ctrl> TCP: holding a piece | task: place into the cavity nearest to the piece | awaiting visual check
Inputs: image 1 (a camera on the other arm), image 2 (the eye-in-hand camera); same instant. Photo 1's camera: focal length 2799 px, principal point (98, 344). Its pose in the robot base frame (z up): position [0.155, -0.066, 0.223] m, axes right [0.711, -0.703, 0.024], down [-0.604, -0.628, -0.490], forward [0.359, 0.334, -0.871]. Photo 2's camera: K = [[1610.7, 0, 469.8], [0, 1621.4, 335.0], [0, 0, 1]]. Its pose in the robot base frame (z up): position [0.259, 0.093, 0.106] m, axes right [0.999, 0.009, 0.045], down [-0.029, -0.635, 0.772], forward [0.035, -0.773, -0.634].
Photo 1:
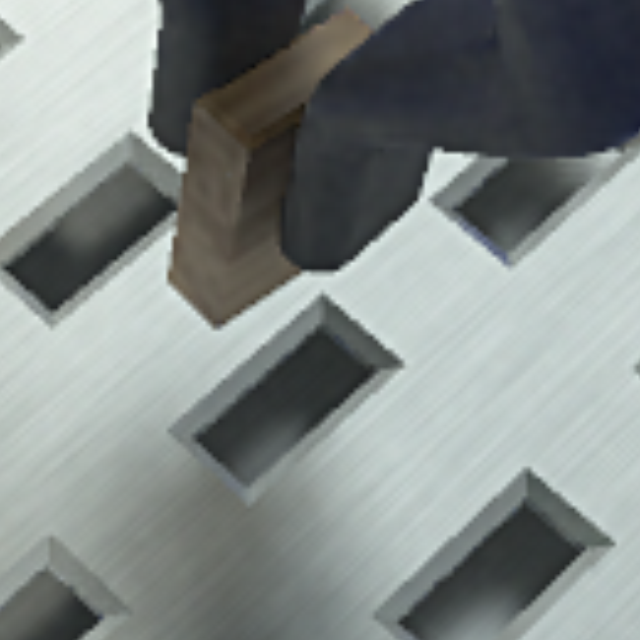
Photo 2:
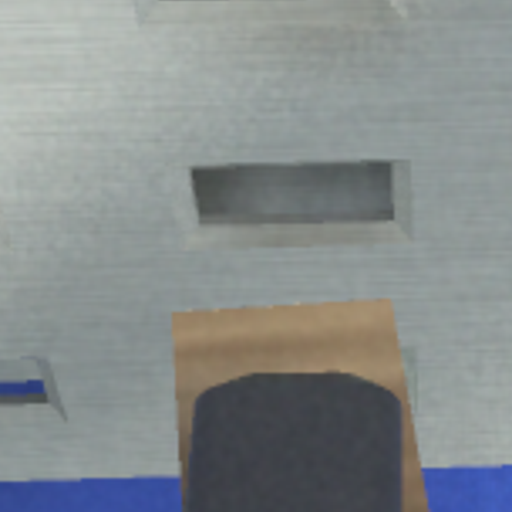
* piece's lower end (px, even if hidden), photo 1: (262, 263)
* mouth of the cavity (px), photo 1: (286, 397)
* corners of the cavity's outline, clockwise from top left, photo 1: (191, 430), (323, 314), (380, 364), (249, 482)
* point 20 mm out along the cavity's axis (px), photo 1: (307, 276)
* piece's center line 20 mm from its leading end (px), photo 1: (295, 99)
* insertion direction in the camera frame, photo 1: [-0.02, 0.49, 0.87]
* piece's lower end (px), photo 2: (281, 327)
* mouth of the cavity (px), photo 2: (292, 205)
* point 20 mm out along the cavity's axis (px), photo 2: (286, 404)
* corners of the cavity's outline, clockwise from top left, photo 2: (187, 178), (391, 173), (394, 231), (197, 236)
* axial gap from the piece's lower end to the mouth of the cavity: 16.5 mm
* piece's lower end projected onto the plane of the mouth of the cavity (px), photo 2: (288, 165)
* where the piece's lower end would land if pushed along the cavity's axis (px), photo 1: (247, 363)
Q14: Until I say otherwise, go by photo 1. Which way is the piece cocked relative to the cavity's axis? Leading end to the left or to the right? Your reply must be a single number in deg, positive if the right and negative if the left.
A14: -2
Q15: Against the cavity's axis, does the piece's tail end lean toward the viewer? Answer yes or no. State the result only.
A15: no
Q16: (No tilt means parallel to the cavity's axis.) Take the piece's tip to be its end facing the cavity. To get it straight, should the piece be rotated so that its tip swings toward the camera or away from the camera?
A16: Away from the camera
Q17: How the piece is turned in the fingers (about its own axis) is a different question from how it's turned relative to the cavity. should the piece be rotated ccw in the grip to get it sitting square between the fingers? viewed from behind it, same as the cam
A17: yes
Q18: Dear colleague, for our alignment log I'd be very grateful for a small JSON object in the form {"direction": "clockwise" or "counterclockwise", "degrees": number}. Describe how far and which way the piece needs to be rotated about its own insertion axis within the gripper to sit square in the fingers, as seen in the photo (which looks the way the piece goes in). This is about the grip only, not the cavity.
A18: {"direction": "counterclockwise", "degrees": 5}
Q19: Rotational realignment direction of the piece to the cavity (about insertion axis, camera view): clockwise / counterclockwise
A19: counterclockwise
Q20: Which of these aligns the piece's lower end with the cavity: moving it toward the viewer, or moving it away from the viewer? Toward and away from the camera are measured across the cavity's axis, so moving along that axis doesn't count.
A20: toward
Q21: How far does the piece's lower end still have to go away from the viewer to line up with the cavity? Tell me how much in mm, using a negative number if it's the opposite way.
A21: -2.6
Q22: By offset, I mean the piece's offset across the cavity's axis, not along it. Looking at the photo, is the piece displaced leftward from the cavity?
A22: Yes
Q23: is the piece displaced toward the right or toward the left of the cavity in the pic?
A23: toward the left
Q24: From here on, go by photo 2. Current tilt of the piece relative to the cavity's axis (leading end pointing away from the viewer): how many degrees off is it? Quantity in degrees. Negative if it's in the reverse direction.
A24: 3
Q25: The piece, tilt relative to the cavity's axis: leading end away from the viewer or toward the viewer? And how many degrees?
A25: away, 3°
